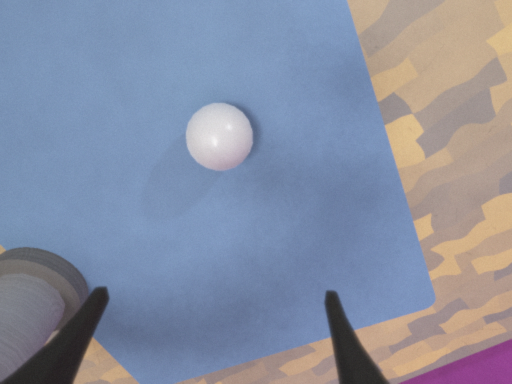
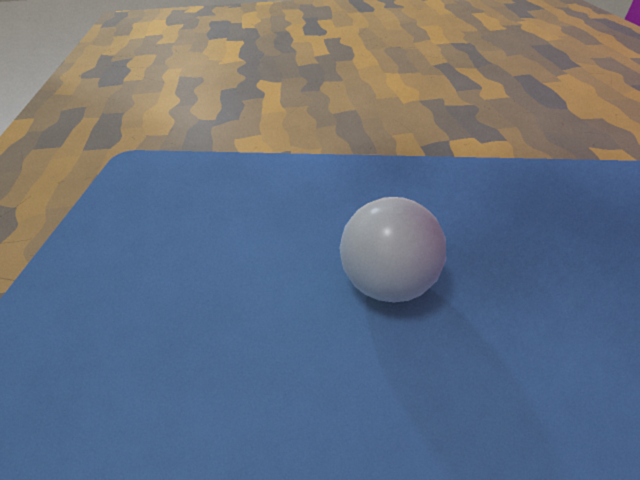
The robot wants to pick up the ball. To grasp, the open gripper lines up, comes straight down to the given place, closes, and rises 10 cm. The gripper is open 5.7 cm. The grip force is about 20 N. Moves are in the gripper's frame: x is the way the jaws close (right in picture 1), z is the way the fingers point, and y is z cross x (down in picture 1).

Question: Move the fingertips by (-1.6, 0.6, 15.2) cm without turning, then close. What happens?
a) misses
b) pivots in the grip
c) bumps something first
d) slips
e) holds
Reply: e

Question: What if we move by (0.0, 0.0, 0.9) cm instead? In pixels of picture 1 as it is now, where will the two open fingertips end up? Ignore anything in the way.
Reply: (120, 269) and (320, 272)

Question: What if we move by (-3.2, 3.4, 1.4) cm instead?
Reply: (48, 334) and (214, 337)

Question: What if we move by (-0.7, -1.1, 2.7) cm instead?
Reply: (110, 203) and (291, 206)

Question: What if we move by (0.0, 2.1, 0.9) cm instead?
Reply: (131, 322) and (313, 325)

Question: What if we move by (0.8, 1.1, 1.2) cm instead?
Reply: (155, 292) and (340, 295)

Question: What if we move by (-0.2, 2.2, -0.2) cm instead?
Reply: (111, 353) and (309, 357)
